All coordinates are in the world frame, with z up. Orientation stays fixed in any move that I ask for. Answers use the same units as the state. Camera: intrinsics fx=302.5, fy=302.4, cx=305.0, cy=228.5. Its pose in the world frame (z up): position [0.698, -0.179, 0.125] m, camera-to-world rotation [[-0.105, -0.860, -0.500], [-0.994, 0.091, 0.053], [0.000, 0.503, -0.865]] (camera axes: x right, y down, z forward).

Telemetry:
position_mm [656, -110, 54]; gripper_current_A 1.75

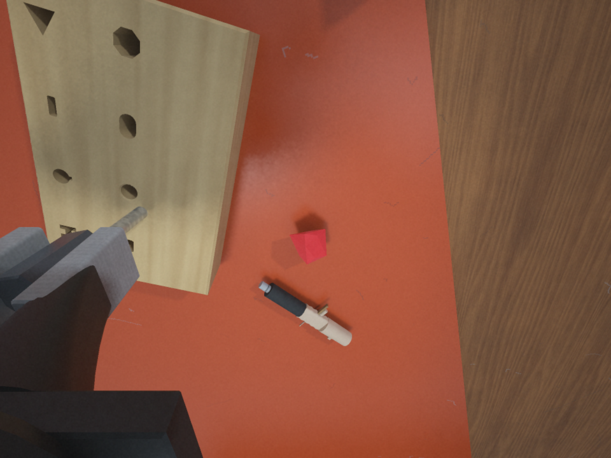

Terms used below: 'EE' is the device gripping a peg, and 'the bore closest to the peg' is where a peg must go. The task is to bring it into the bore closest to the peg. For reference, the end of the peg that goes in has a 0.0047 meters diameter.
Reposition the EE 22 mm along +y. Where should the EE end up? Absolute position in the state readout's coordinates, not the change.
[656, -88, 54]
